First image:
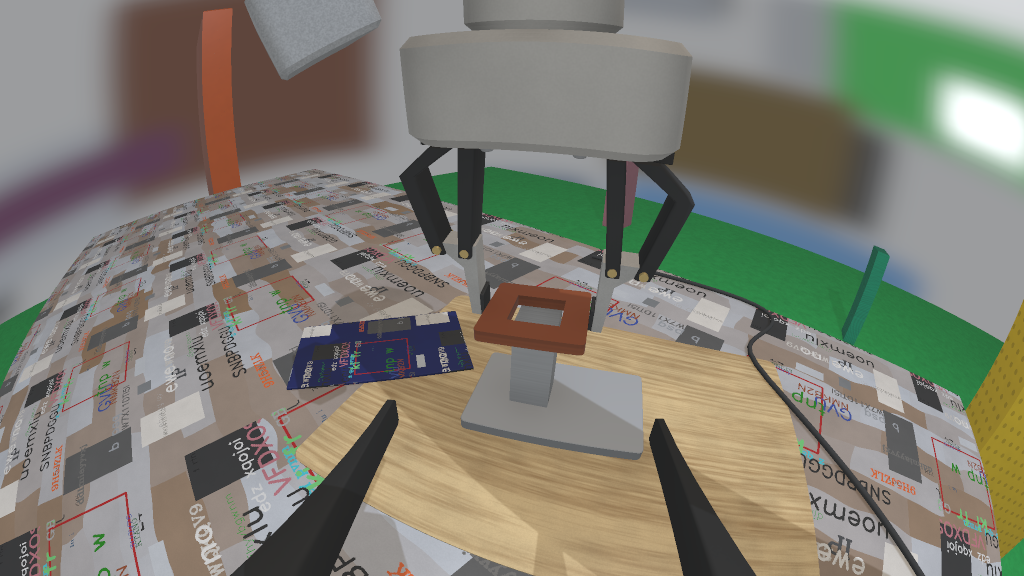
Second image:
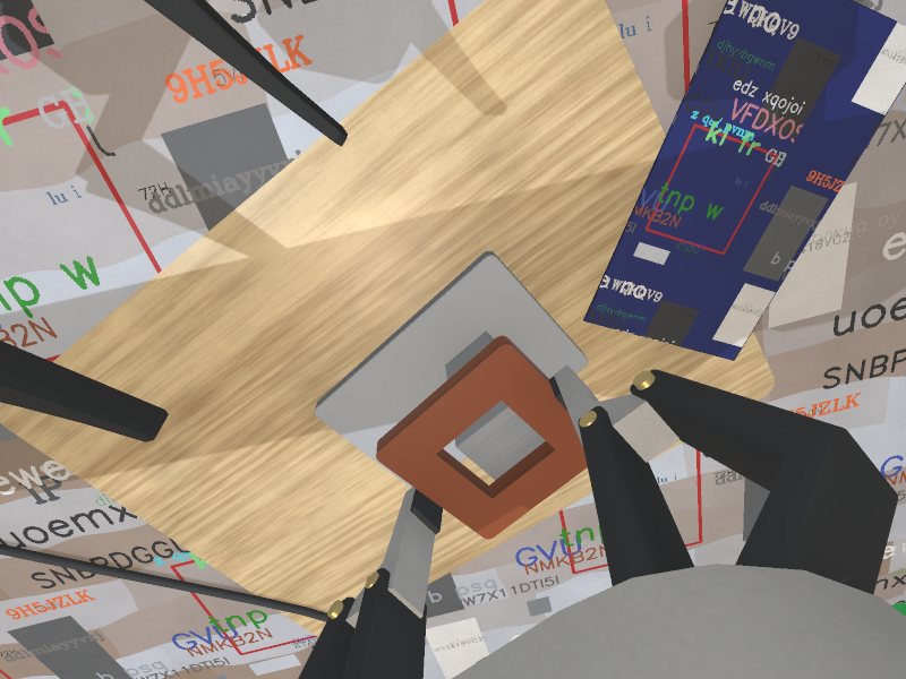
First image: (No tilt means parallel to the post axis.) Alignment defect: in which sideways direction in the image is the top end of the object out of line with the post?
Left
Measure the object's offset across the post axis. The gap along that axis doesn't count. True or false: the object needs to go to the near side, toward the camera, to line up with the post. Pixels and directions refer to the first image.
False
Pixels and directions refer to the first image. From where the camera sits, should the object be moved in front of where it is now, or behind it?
behind
